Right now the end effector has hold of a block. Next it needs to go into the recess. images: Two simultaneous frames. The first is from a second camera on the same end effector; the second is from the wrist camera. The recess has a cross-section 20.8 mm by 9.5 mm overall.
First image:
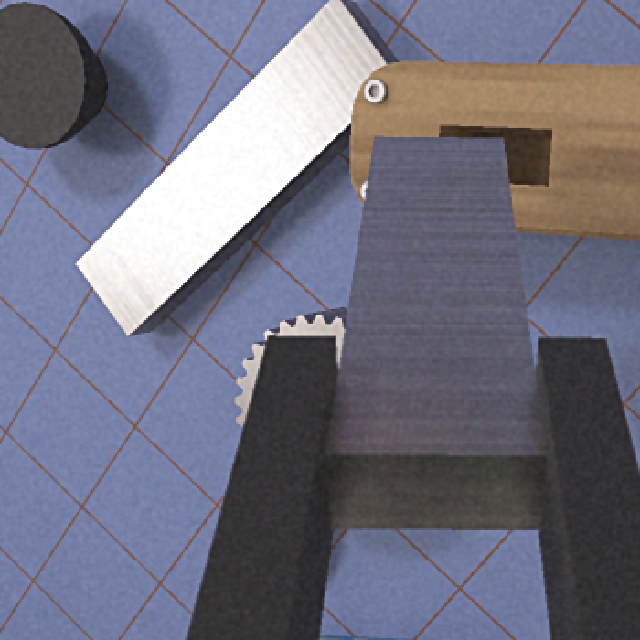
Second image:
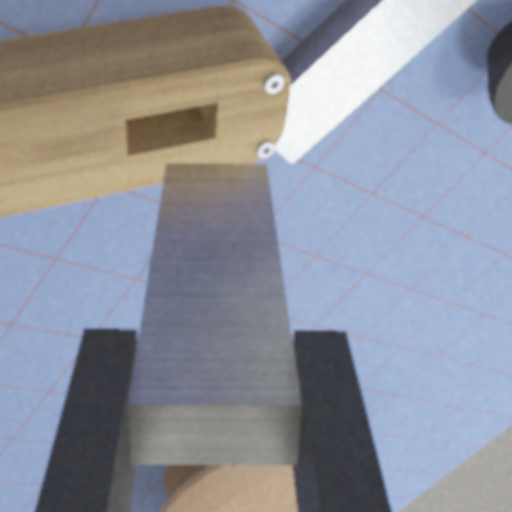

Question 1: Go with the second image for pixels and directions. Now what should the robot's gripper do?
Tilt the block's back end 10° to the right and 29° further from the camera, pivoting on its tip. Shift the block 3 mm to the left and 2 mm further from the camera. Then slide it straight in.
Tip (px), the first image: (438, 164)
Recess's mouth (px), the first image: (493, 155)
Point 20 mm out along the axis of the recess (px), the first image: (454, 149)
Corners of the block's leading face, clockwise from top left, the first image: (374, 136), (503, 138), (500, 192), (375, 190)
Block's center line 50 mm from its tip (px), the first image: (437, 317)
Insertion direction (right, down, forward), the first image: [0.34, -0.20, 0.92]
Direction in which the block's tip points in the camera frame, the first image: [-0.01, -0.58, 0.82]
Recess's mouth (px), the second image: (172, 129)
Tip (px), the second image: (216, 185)
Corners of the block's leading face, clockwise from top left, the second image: (165, 162), (267, 163), (265, 206), (167, 205)
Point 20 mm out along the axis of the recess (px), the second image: (203, 190)
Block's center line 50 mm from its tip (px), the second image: (215, 301)
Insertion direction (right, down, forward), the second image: [-0.36, -0.79, 0.49]
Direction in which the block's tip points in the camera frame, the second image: [-0.01, -0.58, 0.82]
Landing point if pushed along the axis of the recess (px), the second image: (180, 118)
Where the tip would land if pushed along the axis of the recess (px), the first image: (482, 169)
